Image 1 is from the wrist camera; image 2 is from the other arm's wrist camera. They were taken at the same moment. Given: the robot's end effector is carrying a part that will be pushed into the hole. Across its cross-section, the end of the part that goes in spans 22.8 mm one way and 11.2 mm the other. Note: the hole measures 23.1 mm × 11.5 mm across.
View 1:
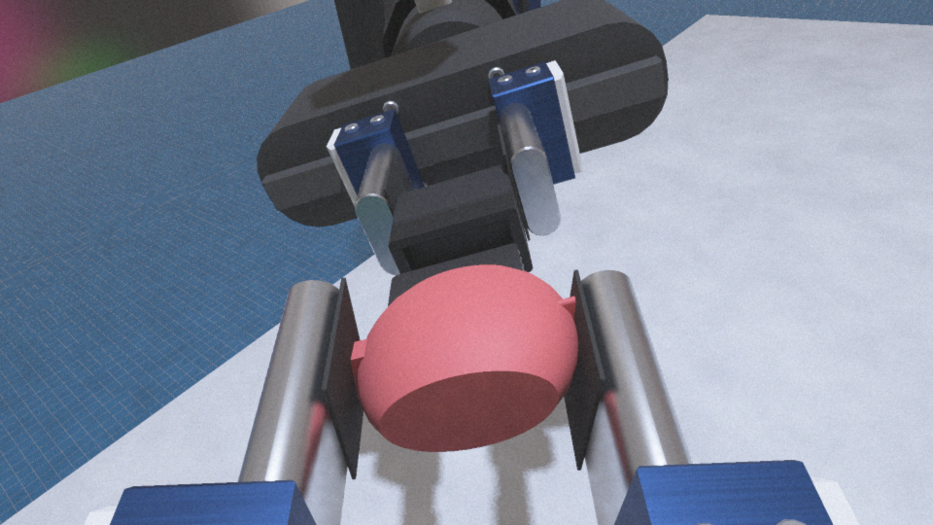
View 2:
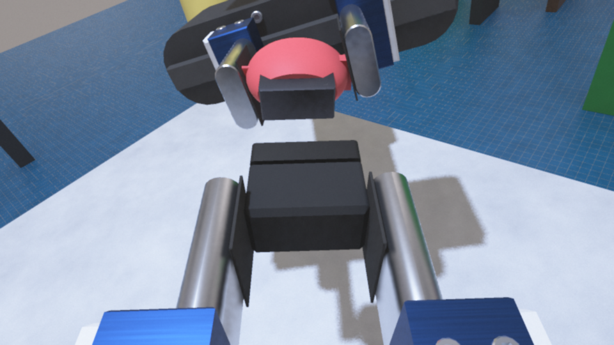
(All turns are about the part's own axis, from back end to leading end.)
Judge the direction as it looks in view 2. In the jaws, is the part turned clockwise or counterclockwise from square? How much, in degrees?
Clockwise, 15.8 degrees
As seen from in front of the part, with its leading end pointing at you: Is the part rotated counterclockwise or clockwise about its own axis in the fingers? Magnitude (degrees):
Clockwise, 15.8 degrees
